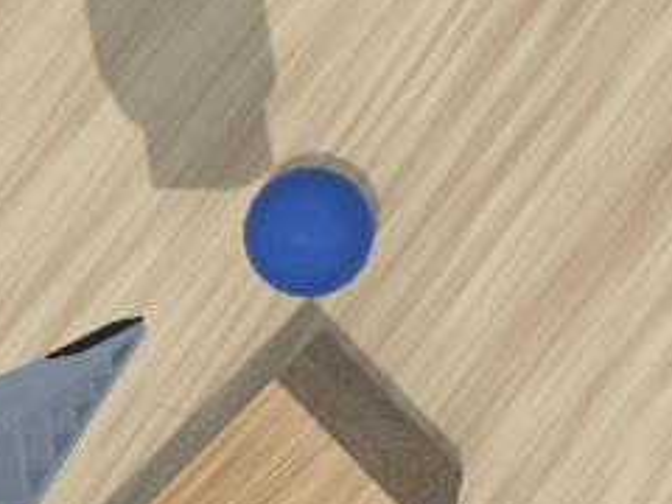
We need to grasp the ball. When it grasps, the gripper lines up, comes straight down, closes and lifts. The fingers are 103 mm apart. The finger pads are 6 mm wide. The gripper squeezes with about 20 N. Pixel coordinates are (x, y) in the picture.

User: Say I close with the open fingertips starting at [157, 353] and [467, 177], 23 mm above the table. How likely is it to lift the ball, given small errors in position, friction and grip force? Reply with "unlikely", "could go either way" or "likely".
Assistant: could go either way
